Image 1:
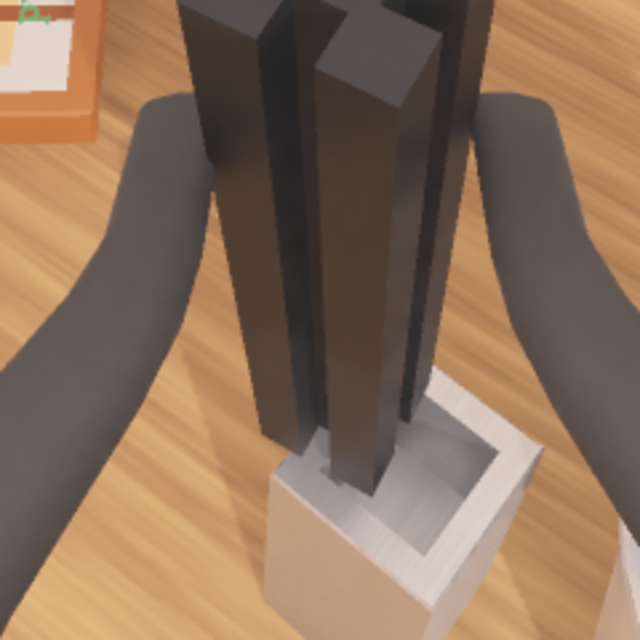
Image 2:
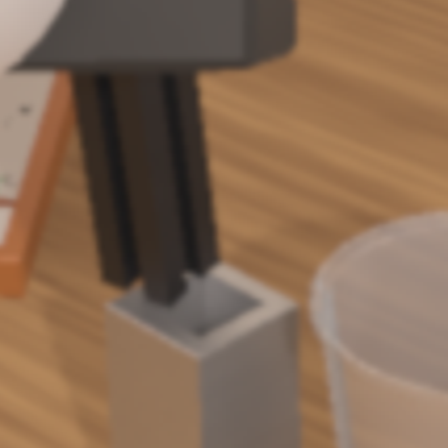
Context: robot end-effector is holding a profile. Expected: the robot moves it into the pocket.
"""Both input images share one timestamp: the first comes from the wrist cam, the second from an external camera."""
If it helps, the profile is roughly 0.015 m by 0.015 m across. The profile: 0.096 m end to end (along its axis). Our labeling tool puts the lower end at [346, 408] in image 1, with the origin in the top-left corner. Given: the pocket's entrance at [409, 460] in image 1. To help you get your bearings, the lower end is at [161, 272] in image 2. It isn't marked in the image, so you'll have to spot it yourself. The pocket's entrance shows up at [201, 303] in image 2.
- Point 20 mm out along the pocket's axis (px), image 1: [428, 392]
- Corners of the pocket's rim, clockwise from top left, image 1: [396, 372], [499, 451], [424, 557], [318, 469]
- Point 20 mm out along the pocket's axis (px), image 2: [199, 203]
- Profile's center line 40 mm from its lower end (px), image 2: [135, 83]
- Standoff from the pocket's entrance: 2.6 mm
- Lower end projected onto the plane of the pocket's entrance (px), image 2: [162, 284]
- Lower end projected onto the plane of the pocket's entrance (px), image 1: [345, 417]
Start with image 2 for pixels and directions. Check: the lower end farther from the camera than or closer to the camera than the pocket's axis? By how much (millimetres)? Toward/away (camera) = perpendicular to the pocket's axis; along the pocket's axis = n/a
Farther, 6.4 mm
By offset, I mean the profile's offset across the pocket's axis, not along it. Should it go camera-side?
Yes.
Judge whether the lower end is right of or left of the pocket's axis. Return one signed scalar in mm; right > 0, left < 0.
-6.8
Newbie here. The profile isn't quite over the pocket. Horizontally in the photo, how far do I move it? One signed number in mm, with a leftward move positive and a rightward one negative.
-6.8 mm
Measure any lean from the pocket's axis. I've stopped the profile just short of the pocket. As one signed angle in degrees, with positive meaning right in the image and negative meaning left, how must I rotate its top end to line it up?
4.7°
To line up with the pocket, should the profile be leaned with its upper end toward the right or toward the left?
Its upper end should be leaned toward the right.
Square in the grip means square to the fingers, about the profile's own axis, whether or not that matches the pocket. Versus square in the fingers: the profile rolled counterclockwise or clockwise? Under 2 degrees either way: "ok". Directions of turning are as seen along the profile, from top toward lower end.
Clockwise
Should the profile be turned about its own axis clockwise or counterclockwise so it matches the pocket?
Clockwise
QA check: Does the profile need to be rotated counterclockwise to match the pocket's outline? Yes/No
No
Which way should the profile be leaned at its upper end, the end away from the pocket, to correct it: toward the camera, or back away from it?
Back away from it
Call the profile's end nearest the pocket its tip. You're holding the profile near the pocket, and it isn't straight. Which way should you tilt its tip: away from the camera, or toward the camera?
toward
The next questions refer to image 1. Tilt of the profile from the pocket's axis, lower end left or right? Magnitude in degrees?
Right, 2.1 degrees
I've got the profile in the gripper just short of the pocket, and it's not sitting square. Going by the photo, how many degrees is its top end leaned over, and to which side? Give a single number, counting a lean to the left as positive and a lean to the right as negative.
2.1°
